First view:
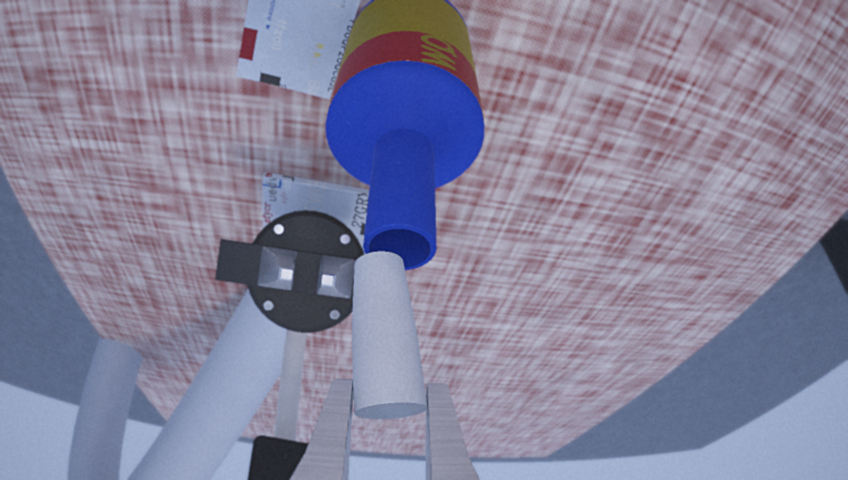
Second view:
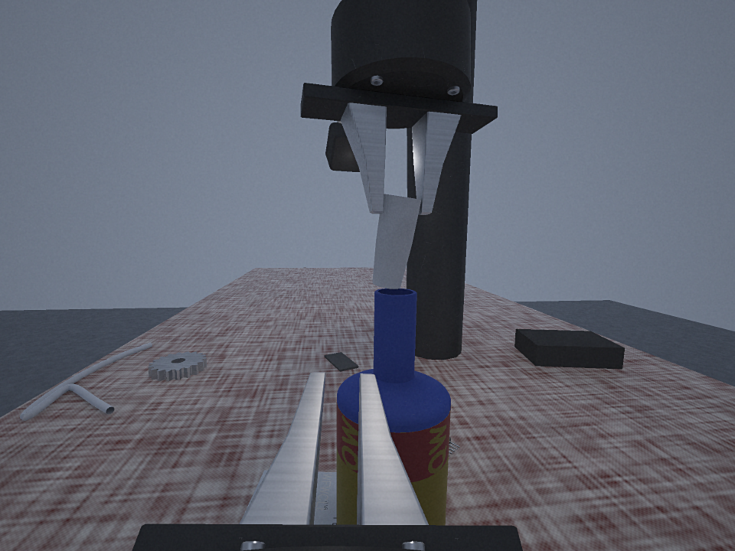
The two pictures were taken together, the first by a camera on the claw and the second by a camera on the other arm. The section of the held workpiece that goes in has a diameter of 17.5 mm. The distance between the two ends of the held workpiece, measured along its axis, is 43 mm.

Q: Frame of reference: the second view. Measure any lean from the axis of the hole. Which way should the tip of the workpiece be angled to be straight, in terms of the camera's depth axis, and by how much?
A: Toward the camera, 4°
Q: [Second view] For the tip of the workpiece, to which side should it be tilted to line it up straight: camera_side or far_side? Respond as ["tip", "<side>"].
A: ["tip", "camera_side"]
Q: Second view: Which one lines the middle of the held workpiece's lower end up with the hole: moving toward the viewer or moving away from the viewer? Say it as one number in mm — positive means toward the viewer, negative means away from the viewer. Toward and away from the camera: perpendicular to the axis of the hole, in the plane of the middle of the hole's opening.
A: -4.2
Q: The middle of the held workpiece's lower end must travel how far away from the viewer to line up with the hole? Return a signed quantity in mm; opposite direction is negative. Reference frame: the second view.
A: 4.2
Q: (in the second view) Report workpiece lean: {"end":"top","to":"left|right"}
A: {"end":"top","to":"right"}
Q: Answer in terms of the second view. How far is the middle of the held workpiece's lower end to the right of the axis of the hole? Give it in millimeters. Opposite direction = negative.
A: -4.7
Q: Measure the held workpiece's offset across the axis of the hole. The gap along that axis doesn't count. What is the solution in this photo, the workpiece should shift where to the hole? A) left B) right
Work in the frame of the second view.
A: B
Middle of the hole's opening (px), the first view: (399, 249)
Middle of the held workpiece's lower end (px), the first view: (379, 264)
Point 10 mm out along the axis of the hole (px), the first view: (398, 277)
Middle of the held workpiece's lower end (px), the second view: (386, 284)
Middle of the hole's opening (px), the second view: (395, 291)
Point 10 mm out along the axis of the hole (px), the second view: (396, 272)
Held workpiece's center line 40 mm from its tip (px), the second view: (400, 204)
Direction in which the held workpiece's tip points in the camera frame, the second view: [-0.16, 0.97, 0.20]
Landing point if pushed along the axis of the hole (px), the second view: (386, 292)
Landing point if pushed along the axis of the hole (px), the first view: (379, 253)
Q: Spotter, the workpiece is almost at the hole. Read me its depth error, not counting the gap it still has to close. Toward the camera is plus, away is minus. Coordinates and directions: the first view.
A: -2.5 mm
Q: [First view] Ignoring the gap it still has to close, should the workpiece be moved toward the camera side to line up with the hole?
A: Yes
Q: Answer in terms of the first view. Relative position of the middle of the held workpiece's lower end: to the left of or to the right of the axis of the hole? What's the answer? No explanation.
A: Left
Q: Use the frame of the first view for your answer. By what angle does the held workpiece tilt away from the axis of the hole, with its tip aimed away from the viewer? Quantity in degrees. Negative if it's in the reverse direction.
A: -7
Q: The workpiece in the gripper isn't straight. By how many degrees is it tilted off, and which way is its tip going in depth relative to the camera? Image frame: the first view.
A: 7°, tip toward the camera
